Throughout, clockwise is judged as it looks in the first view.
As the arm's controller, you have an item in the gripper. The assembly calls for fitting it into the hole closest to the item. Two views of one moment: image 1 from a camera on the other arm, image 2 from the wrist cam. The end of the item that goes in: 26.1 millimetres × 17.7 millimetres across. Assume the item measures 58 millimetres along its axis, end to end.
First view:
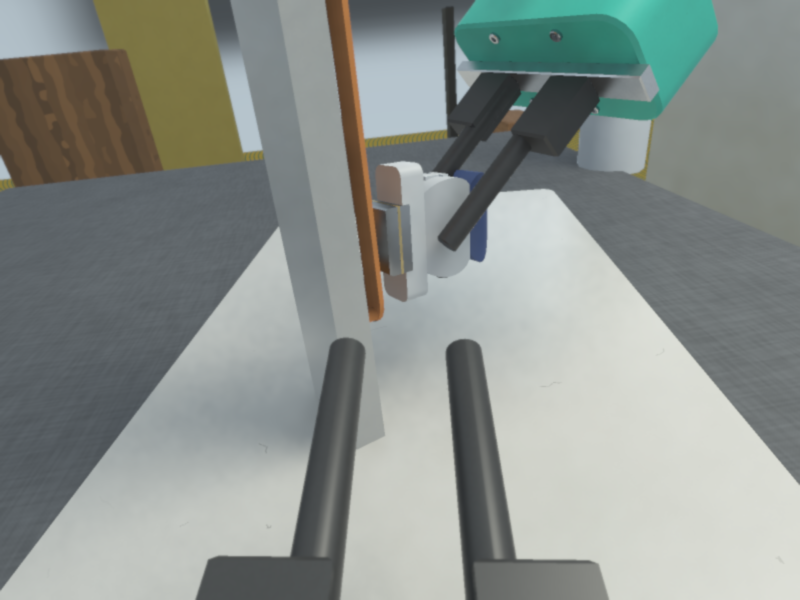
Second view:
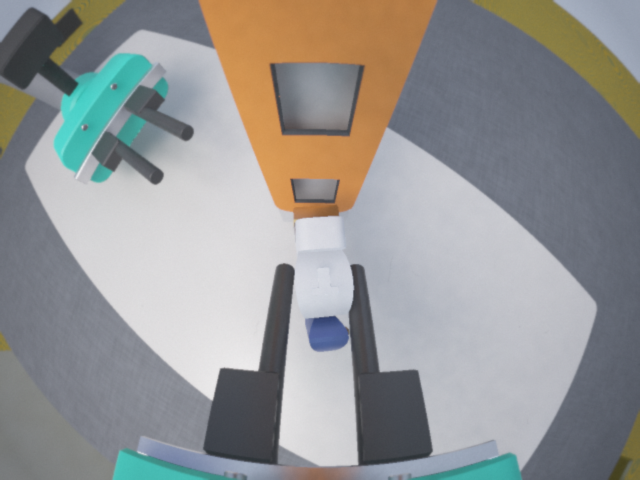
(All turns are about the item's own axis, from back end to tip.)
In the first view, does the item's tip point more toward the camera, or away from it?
toward
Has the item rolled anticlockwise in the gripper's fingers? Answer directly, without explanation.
yes
